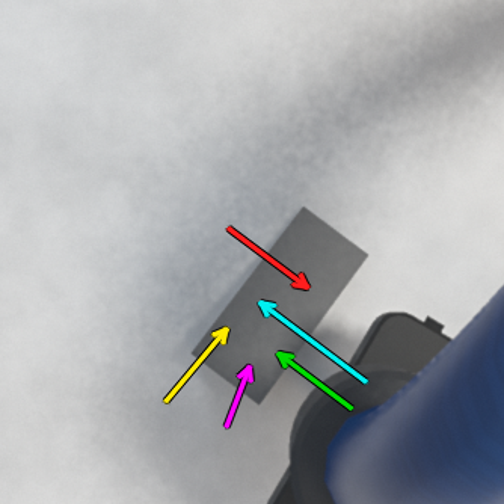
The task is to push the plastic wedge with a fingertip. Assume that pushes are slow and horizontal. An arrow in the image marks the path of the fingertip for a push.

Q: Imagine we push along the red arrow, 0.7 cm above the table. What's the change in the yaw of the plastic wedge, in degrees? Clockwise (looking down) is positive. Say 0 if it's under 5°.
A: 35
